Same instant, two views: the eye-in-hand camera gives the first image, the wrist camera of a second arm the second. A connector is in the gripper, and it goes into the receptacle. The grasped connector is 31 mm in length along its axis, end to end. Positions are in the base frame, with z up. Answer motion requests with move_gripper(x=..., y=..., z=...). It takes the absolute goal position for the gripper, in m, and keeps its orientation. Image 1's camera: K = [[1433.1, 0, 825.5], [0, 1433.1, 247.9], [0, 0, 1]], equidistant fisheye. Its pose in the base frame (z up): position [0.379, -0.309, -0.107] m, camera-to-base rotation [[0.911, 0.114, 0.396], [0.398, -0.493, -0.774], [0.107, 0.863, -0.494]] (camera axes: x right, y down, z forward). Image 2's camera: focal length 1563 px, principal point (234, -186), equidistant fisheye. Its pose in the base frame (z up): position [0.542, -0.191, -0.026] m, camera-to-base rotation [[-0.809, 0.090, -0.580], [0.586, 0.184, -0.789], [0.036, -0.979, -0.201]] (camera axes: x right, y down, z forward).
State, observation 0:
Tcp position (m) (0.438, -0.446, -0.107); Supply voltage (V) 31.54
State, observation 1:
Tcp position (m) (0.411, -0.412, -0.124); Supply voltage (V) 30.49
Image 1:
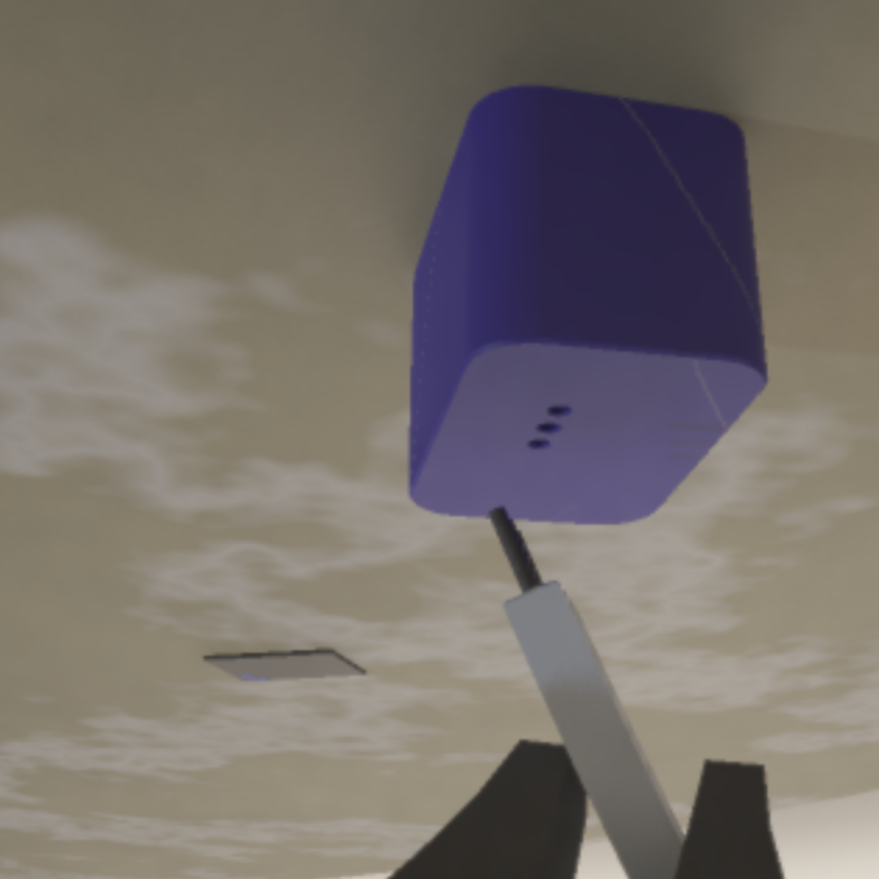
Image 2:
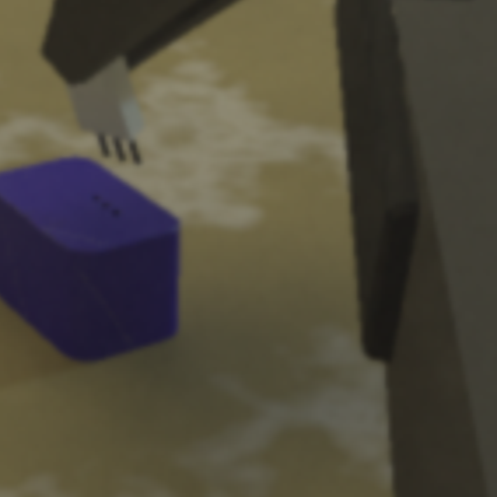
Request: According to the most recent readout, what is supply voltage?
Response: 30.49 V
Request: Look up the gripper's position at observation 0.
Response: (0.438, -0.446, -0.107)
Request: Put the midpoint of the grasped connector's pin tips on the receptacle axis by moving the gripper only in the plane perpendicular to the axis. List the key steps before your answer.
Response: Now at (0.411, -0.412, -0.124)
Move by (0.004, 0.000, 0.000)
x: 0.411 + 0.004 = 0.415
y: -0.412 + 0.000 = -0.412
z: -0.124 + 0.000 = -0.124
Final answer: move_gripper(x=0.415, y=-0.412, z=-0.124)
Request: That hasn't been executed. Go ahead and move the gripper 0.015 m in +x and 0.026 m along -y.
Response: move_gripper(x=0.426, y=-0.438, z=-0.124)
